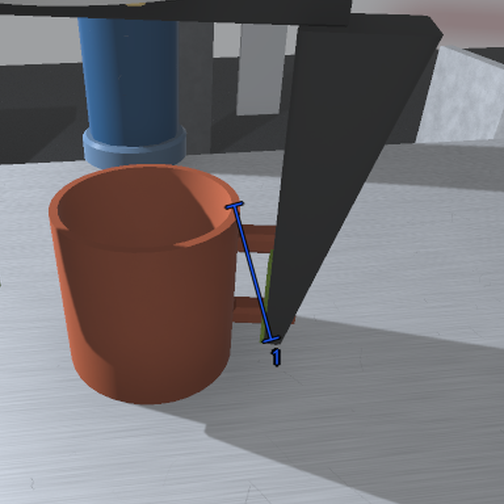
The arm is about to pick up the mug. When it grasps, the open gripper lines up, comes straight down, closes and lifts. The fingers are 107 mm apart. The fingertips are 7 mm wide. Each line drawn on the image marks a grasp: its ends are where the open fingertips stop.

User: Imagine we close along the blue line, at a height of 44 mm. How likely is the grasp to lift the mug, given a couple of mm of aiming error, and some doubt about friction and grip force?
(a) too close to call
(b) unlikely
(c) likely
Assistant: c
